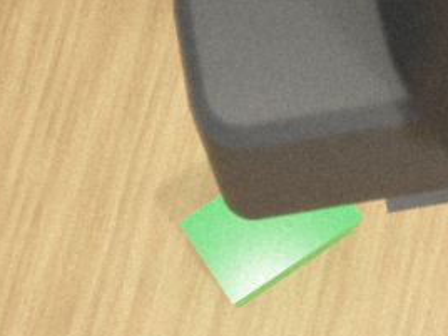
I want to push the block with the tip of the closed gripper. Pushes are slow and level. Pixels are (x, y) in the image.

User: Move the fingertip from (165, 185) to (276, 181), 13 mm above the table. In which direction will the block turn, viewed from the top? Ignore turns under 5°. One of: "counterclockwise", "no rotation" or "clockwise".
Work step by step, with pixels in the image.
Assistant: In the image, it goes mostly right.
The center of mass is at (271, 227).
The push's line passes above the center of mass.
Pushing right, above the center of mass, turns it clockwise.
Answer: clockwise
